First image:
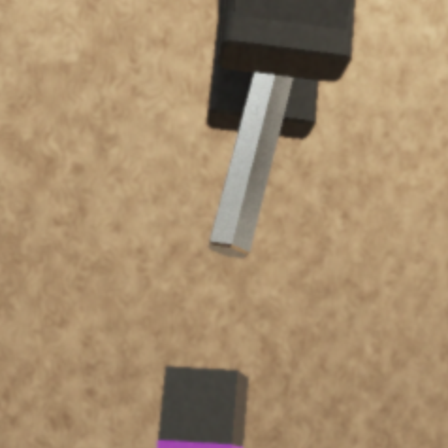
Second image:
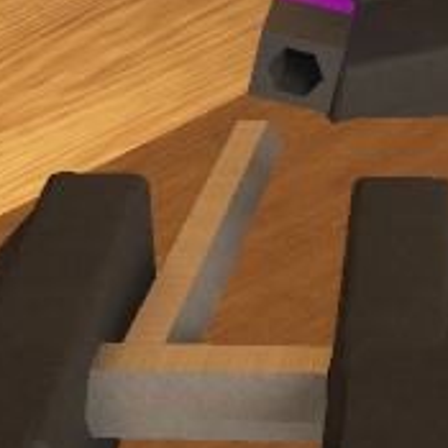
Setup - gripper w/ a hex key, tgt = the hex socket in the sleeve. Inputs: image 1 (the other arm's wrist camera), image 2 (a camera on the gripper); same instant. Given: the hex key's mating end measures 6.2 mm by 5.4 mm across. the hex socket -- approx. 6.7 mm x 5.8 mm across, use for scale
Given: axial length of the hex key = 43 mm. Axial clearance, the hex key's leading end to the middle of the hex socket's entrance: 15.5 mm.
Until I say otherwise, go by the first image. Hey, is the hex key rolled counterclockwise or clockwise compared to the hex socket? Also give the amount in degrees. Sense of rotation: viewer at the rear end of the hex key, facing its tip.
Counterclockwise, 17°

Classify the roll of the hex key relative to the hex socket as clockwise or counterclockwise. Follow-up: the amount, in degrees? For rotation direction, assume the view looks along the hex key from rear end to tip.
Counterclockwise, 17°

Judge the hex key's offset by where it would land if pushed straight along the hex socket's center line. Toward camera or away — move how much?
1.7 mm toward the camera.

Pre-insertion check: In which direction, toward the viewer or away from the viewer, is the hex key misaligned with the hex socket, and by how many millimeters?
Away from the viewer, 1.7 mm

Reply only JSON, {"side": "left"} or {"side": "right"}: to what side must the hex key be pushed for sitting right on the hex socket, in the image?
{"side": "left"}

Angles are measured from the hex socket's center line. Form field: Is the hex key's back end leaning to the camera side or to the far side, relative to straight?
The back end leans 2° to the far side.
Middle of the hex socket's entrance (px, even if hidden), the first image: (208, 372)
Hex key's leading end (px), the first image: (227, 251)
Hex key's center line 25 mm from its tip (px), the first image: (271, 82)
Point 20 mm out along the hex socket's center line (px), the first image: (222, 214)
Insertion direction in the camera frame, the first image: [-0.06, 0.94, -0.33]
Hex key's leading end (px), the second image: (255, 143)
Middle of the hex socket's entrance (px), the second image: (295, 72)
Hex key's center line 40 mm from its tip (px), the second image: (139, 388)
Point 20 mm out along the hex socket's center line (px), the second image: (263, 180)
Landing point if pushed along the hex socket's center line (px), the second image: (281, 62)
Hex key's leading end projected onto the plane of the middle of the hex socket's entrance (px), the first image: (217, 373)

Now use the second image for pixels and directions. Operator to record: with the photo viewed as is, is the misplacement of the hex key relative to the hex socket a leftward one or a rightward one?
Leftward

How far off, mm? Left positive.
1.9 mm

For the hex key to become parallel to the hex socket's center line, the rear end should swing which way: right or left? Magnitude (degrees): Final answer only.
Right, 4°

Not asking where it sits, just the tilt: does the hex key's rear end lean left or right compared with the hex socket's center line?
Left
